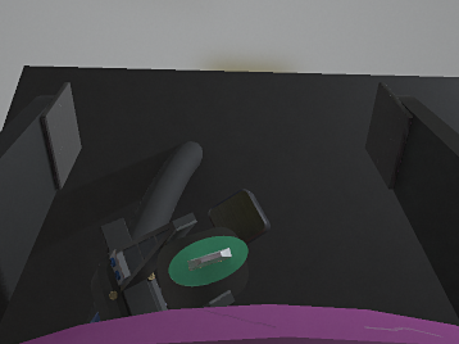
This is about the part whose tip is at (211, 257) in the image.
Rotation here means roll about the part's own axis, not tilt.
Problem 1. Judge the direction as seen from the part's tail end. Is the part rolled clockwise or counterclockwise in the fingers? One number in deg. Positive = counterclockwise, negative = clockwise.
+11
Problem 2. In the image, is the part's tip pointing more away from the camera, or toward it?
Toward
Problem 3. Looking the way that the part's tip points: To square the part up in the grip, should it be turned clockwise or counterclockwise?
Clockwise
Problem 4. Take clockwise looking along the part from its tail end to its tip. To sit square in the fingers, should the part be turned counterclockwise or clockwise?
Clockwise
